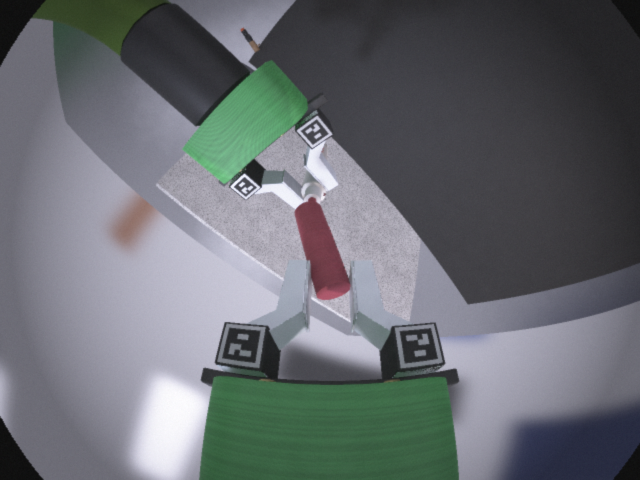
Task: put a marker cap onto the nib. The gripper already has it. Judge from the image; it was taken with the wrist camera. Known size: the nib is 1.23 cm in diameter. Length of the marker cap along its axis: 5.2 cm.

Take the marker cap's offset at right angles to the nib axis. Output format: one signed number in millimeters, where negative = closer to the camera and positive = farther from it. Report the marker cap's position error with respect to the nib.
-7.1
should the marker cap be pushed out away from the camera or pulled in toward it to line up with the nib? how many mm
pushed out away from the camera, 7.1 mm
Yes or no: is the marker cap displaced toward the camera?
Yes
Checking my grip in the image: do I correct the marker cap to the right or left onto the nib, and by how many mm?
Right, 1.6 mm
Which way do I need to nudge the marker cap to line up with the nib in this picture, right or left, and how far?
Right, 1.6 mm
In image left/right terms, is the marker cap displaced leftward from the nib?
Yes
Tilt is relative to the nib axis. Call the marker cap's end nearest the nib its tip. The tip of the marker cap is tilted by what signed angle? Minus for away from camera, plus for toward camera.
+9°
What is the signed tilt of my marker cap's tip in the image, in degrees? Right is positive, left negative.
-18°
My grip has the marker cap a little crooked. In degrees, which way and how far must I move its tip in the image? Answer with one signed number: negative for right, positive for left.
-18°
